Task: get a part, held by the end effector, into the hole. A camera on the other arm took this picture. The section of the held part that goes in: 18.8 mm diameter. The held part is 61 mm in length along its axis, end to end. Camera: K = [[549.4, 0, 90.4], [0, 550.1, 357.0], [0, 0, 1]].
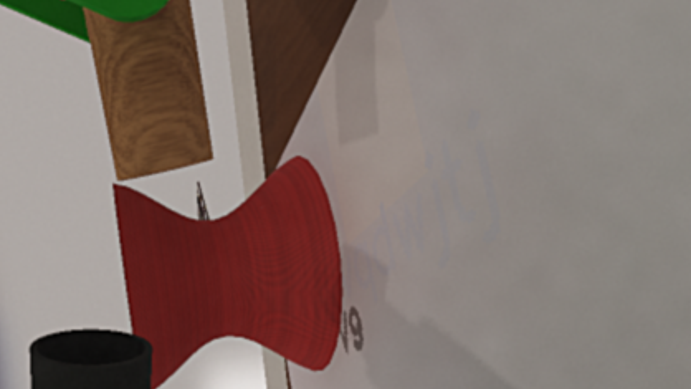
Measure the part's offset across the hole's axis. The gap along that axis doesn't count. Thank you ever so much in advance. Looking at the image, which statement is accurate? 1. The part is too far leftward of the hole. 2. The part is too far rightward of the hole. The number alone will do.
2
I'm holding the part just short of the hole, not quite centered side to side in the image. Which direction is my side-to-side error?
Rightward.
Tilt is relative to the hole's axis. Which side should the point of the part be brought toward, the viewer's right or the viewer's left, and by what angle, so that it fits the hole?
The viewer's left, 12.4°
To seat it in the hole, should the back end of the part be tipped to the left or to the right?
right
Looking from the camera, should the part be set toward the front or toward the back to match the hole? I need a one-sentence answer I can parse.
It should be set toward the front.
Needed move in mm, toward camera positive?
17.7 mm
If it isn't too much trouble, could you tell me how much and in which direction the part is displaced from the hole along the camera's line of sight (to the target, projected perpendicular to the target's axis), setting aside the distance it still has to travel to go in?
17.7 mm away from the camera
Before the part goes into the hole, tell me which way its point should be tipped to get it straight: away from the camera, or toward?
Away
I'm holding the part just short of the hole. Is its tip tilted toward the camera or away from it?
Toward the camera.
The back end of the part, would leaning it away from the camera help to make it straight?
No
